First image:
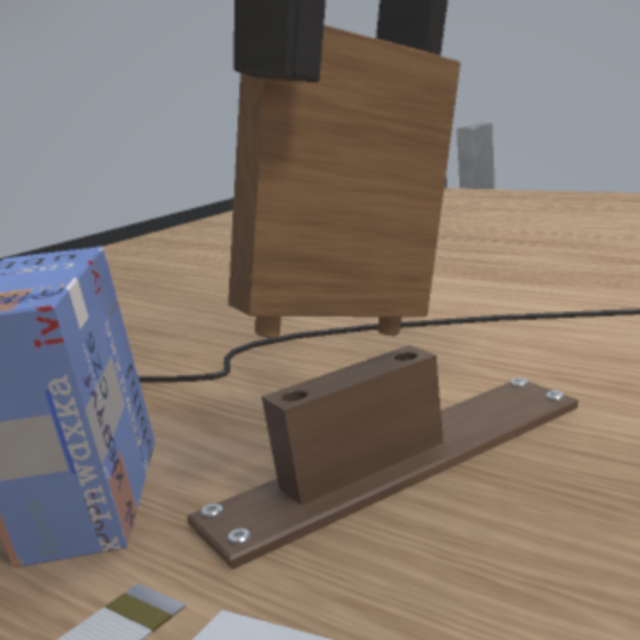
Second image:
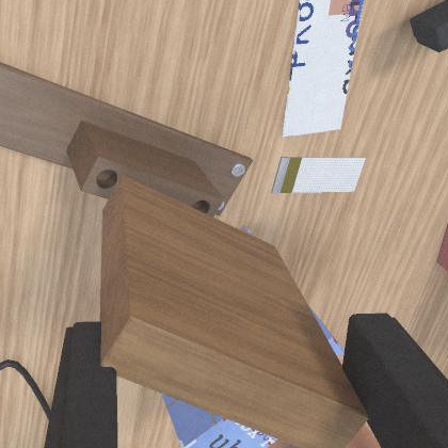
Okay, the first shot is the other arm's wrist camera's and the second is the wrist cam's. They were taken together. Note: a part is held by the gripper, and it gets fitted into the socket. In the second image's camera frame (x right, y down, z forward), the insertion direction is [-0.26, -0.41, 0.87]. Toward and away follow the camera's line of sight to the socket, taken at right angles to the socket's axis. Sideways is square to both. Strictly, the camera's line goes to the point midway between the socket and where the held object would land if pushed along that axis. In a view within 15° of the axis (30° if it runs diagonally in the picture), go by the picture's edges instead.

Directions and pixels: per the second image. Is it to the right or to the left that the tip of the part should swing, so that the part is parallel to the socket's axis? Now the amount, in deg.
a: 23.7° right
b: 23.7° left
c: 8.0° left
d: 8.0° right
c
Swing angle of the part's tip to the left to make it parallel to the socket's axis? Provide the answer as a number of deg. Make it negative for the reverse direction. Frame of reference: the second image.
8.0
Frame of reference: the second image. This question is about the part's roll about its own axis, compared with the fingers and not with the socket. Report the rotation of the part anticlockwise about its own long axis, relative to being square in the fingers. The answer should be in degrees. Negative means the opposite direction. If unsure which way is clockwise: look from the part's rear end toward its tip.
-27.9
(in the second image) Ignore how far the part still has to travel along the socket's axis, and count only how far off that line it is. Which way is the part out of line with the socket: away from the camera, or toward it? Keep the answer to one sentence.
It is out of line away from the camera.
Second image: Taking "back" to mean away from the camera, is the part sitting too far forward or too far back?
too far back
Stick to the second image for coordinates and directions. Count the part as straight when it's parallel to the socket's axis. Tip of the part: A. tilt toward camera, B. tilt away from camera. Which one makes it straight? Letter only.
A
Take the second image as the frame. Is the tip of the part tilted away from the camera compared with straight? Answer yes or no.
yes
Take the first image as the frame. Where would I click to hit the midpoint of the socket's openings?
[352, 374]
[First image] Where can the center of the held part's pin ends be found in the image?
[331, 334]
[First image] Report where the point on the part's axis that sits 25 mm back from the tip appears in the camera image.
[340, 239]
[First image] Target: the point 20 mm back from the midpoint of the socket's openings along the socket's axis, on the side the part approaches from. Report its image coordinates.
[343, 306]
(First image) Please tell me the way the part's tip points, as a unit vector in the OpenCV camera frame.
[-0.13, 0.95, 0.29]
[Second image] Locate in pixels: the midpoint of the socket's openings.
[156, 195]
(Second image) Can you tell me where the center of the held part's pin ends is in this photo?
[187, 218]
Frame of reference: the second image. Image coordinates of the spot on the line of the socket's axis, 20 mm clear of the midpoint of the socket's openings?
[176, 229]
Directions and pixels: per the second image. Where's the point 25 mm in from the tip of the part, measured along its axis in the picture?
[199, 261]
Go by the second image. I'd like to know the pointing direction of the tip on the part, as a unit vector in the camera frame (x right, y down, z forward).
[-0.03, -0.31, 0.95]
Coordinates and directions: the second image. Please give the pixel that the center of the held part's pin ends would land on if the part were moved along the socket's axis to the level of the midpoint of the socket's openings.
[172, 195]
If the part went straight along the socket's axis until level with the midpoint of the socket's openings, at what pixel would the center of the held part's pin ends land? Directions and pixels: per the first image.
[337, 382]
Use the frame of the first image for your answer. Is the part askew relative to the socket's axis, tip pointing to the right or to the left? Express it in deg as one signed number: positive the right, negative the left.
-13.2
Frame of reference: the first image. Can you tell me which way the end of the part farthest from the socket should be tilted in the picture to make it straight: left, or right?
Left
